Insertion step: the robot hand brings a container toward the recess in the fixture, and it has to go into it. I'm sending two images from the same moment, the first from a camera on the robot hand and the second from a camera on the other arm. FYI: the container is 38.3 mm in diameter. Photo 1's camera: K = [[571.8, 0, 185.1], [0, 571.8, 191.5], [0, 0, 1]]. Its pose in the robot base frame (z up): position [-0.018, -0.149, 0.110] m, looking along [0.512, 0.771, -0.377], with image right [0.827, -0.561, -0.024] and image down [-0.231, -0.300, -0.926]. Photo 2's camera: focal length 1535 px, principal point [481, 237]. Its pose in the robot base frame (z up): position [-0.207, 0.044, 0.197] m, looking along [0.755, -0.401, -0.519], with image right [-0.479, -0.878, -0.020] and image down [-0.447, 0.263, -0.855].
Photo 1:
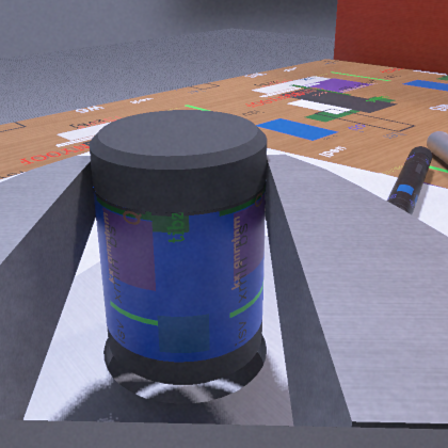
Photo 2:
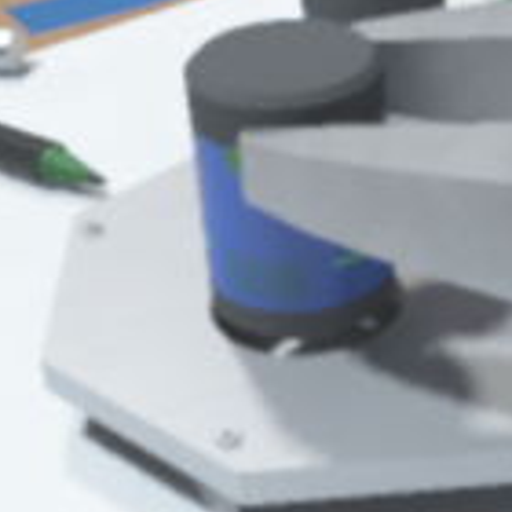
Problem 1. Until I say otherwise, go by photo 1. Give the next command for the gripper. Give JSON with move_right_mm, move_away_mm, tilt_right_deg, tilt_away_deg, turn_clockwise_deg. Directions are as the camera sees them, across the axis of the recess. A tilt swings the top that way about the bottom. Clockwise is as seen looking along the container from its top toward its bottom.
{"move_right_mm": -0.1, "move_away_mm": -0.7, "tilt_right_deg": 0, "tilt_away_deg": 0, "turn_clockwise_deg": 0}
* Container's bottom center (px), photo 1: [185, 337]
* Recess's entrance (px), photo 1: [185, 345]
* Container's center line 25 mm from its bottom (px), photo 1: [182, 250]
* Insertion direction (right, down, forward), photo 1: [0.02, 0.93, 0.38]
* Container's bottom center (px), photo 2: [303, 292]
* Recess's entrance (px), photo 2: [307, 299]
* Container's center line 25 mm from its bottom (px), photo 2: [294, 188]
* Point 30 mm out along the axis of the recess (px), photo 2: [295, 173]
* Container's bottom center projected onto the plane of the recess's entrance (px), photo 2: [304, 299]
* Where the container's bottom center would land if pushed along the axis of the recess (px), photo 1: [185, 343]
